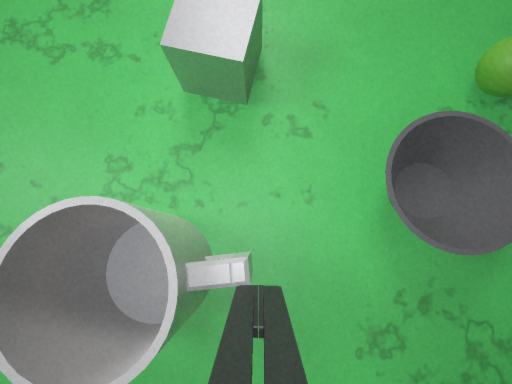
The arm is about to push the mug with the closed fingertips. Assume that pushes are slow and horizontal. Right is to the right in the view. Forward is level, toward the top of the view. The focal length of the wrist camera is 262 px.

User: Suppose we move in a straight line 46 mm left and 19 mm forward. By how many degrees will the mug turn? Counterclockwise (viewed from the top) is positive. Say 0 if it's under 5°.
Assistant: 10
